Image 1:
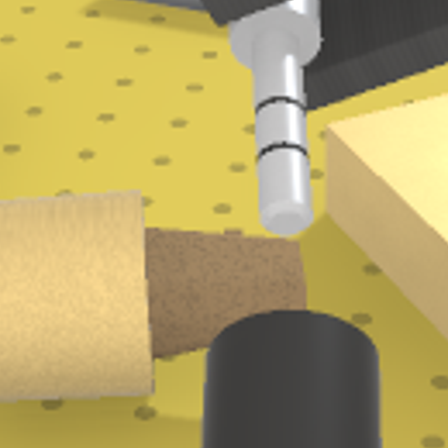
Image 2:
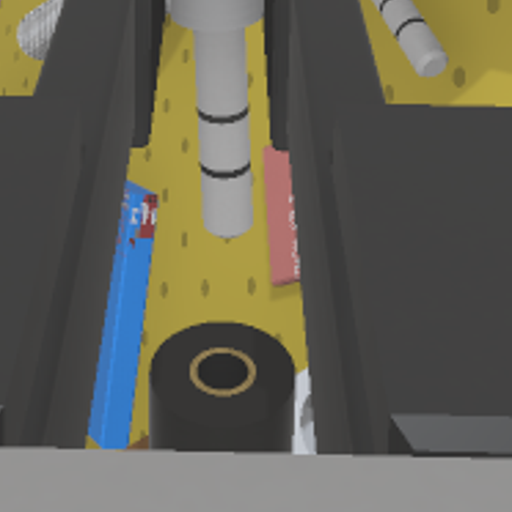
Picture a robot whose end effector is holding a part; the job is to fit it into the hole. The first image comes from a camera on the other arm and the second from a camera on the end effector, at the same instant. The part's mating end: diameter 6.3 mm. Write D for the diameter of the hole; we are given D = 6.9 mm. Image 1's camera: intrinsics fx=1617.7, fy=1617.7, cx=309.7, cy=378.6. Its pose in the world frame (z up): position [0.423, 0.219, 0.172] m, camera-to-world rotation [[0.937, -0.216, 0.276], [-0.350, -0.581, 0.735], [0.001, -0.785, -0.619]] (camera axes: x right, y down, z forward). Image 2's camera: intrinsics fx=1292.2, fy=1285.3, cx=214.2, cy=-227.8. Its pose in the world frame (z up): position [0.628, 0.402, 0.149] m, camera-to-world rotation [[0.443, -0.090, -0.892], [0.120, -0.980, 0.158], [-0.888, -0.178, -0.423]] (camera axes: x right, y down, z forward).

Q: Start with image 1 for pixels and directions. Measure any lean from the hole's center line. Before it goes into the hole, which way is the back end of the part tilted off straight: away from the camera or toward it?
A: The back end is tilted 2° toward the camera.
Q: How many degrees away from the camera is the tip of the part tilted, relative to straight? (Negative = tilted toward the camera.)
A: 2°
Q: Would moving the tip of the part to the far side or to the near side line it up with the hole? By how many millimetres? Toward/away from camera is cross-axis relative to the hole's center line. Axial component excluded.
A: 1 mm to the near side
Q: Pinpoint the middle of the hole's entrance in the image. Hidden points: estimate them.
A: (292, 363)
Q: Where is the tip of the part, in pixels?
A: (286, 224)
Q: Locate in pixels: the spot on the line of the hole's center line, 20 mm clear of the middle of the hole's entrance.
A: (294, 226)
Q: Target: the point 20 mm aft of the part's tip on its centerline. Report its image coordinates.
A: (279, 99)
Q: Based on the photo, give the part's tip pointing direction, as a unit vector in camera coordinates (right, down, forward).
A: [0.06, 0.83, -0.55]
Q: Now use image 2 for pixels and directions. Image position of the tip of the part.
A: (228, 228)
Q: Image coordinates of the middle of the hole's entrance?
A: (222, 371)
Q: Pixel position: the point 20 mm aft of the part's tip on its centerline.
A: (221, 85)
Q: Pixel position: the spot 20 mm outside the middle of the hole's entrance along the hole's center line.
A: (225, 240)
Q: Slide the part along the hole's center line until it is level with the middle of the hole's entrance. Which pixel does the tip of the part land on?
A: (225, 365)
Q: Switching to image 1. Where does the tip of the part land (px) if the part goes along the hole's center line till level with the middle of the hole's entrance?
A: (284, 367)
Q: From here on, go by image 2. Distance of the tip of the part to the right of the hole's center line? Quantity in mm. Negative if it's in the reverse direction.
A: 0
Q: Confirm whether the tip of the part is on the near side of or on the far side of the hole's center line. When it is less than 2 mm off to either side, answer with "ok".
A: ok
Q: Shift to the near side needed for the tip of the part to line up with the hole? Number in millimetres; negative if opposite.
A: 1
